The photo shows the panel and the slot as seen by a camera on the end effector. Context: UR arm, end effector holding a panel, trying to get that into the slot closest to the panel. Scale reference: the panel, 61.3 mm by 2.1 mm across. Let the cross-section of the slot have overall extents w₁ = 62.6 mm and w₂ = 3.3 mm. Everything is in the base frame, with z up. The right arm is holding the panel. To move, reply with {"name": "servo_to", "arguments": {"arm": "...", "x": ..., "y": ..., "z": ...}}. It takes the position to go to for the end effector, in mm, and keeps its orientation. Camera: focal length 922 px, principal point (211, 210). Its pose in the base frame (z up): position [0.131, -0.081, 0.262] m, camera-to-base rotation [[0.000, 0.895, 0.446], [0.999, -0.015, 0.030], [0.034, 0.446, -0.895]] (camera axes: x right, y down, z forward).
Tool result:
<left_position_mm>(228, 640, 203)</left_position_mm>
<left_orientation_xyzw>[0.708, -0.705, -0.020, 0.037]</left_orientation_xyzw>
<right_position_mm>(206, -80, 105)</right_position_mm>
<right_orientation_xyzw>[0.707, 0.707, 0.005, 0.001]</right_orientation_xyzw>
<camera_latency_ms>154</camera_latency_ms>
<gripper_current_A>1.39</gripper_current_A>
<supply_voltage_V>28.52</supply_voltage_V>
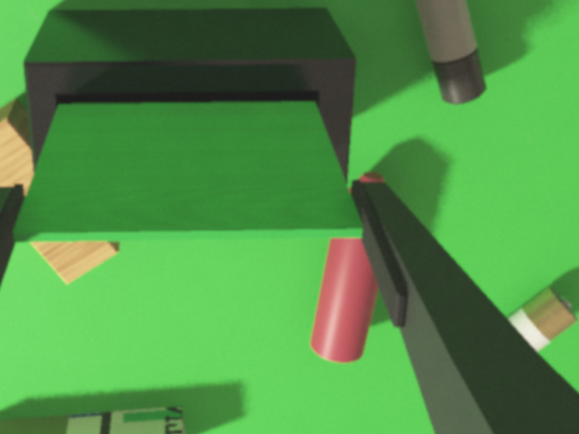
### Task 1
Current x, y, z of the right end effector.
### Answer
(206, -80, 105)
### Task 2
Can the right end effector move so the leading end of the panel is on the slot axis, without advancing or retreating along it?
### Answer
{"name": "servo_to", "arguments": {"arm": "right", "x": 206, "y": -80, "z": 105}}
